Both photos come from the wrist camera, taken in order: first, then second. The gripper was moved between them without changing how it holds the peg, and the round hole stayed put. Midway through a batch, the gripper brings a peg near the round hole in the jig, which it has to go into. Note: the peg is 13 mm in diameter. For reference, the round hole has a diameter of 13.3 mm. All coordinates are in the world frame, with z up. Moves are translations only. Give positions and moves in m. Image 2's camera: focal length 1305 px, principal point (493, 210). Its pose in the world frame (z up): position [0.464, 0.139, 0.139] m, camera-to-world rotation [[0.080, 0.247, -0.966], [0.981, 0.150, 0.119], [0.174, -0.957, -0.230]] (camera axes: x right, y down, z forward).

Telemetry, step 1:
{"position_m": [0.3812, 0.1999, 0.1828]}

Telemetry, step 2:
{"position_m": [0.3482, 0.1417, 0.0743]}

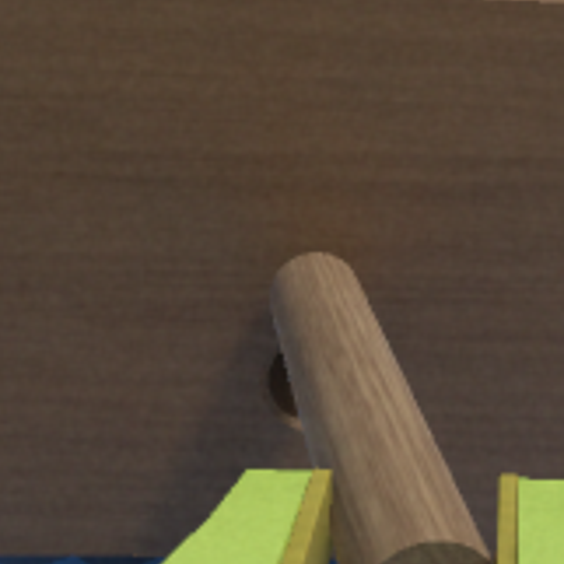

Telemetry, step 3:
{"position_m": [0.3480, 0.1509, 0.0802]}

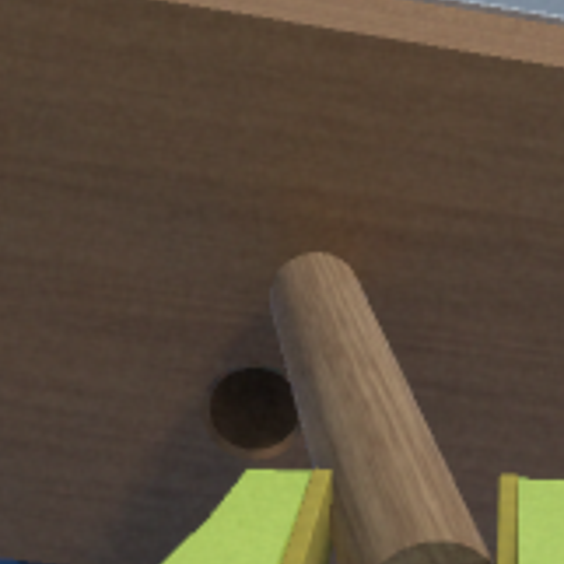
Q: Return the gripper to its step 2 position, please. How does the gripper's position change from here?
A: [0.0002, -0.0092, -0.0059]

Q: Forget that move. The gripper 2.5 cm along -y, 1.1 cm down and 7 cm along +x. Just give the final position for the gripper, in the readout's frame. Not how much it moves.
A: [0.4180, 0.1259, 0.0692]
